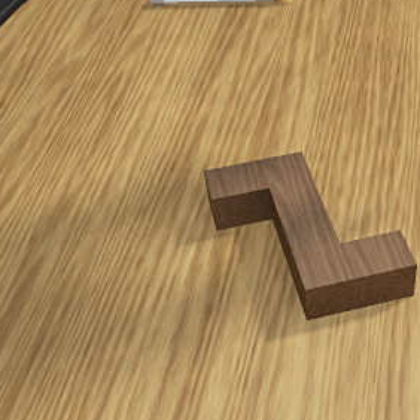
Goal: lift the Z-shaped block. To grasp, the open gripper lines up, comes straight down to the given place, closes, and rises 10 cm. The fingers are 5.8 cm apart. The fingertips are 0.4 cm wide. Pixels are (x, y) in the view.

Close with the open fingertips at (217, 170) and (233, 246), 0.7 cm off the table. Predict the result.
It's held firmly, and lifts cleanly.
